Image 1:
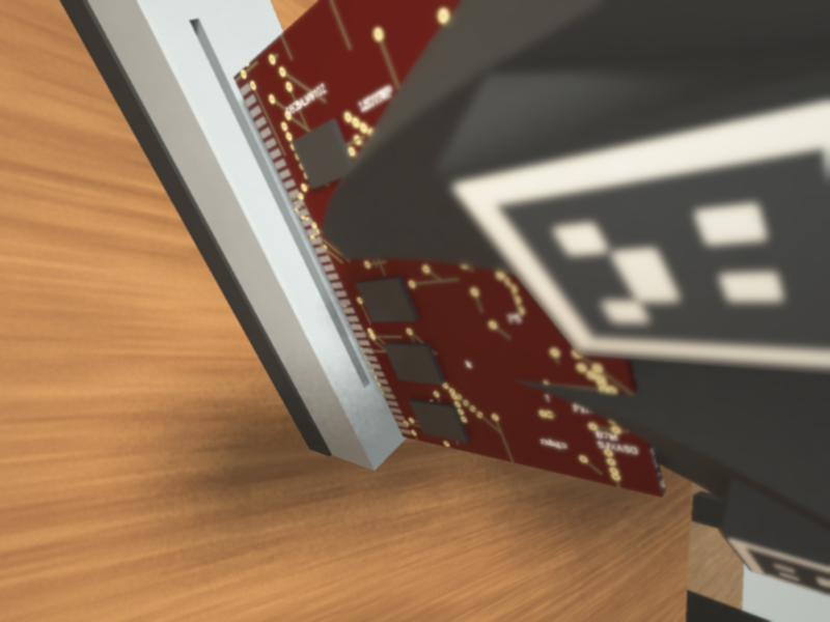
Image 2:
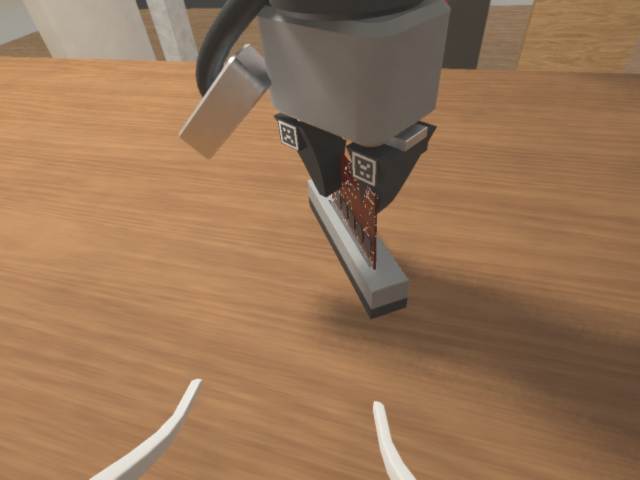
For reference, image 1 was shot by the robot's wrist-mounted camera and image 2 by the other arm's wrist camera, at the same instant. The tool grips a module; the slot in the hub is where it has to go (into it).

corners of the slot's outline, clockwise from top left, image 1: [192, 28], [202, 26], [367, 378], [362, 383]
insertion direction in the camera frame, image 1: [-0.70, -0.02, 0.72]
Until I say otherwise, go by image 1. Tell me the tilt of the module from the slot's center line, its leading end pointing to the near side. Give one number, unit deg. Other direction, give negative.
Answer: -1
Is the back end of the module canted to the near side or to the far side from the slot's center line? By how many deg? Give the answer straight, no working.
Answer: near side, 1 degree
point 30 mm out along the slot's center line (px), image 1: [384, 209]
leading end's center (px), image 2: [351, 232]
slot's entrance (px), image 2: [347, 230]
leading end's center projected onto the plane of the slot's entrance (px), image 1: [310, 279]
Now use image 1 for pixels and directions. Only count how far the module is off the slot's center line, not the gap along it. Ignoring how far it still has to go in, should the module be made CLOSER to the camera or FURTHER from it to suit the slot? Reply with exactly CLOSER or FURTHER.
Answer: CLOSER
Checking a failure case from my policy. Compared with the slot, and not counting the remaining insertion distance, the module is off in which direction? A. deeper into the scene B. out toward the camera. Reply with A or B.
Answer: A
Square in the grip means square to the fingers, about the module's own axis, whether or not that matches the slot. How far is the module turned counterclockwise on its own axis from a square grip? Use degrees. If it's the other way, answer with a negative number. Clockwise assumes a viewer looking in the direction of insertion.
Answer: -28
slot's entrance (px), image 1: [292, 228]
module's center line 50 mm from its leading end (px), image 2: [349, 174]
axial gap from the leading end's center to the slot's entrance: 7.7 mm
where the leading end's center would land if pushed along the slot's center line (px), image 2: [352, 240]
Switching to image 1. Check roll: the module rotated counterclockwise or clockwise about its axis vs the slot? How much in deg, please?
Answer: clockwise, 1 degree
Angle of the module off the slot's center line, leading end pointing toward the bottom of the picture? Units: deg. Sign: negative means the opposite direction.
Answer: 3
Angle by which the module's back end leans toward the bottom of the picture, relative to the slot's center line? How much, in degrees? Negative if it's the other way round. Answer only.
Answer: -3
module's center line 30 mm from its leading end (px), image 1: [430, 264]
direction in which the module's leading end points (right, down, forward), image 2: [0.09, 0.75, 0.65]
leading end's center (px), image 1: [330, 278]
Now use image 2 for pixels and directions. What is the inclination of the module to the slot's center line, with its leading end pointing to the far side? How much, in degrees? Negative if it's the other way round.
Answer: -3
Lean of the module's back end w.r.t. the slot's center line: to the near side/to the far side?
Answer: far side
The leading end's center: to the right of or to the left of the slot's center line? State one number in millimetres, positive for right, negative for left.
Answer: 3.0
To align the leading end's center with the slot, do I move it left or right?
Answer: left
